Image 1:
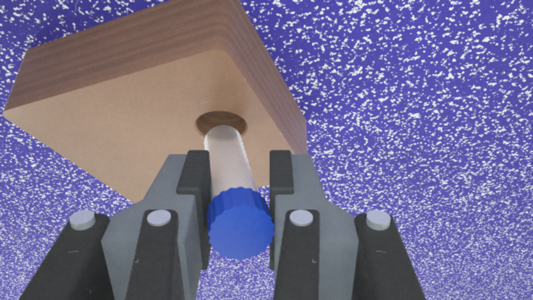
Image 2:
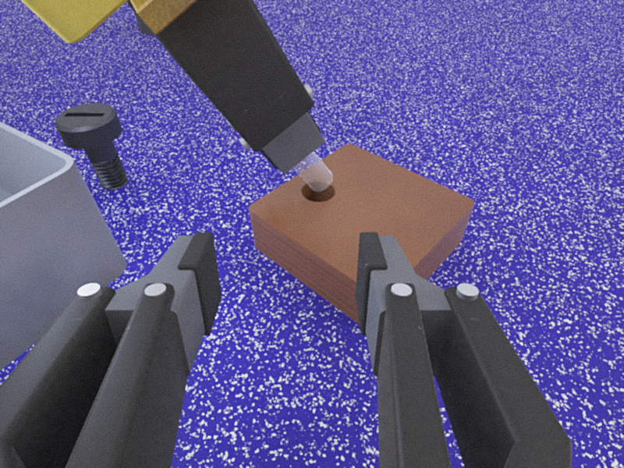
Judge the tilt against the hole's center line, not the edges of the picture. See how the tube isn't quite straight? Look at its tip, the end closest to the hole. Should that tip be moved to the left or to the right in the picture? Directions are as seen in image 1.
Right
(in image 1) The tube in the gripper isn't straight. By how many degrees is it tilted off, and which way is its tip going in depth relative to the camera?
33.1°, tip away from the camera
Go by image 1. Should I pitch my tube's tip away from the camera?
No.
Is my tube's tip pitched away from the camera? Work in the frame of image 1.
Yes.
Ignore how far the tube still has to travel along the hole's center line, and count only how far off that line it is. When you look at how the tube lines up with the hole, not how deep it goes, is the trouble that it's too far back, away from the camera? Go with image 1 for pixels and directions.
Yes
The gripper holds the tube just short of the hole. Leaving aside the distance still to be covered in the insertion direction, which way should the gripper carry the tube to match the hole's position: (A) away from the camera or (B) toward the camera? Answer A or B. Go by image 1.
B
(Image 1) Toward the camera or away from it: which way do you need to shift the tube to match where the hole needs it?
Toward
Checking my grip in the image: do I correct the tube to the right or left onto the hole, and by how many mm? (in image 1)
Left, 0.8 mm
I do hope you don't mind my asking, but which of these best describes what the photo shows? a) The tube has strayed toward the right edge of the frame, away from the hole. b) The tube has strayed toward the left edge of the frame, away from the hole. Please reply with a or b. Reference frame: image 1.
a
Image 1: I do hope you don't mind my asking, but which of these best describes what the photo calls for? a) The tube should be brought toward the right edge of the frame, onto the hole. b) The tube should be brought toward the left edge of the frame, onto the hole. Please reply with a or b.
b
